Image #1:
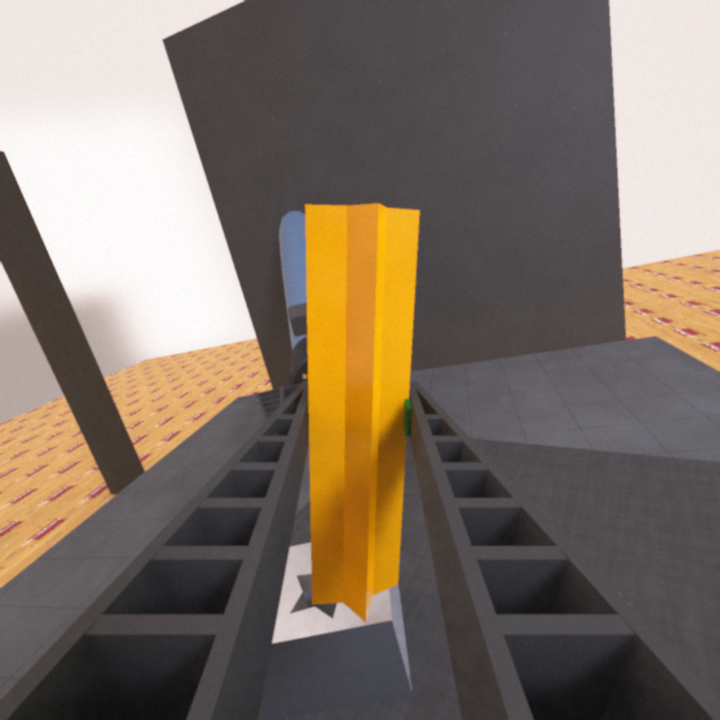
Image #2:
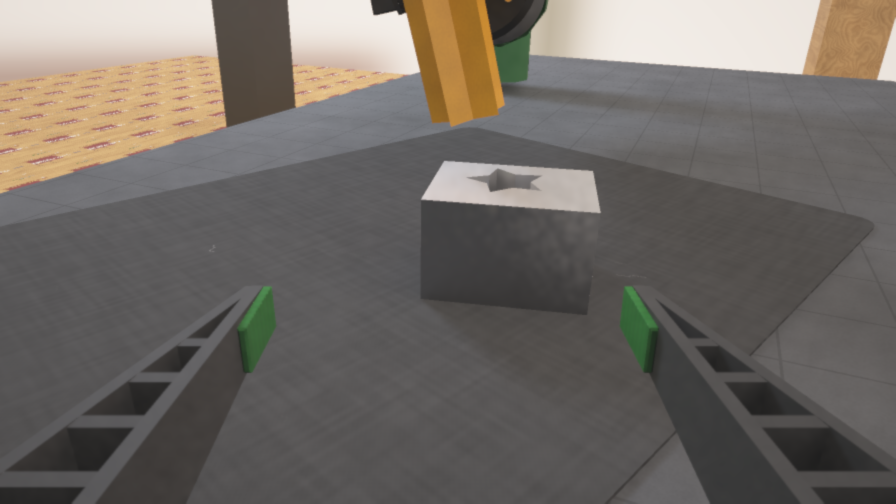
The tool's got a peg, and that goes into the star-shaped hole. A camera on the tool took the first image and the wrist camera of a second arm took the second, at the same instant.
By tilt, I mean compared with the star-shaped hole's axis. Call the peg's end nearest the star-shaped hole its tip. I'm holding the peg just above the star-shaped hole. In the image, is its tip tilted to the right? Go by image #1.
No
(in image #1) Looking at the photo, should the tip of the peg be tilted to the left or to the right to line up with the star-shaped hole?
To the right.
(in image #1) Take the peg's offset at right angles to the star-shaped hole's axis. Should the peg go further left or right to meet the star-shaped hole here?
left
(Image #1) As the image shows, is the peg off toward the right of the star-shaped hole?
Yes
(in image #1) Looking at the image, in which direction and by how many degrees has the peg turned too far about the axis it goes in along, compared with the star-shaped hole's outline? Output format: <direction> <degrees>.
clockwise 2
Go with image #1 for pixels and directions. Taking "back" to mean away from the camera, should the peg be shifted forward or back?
back
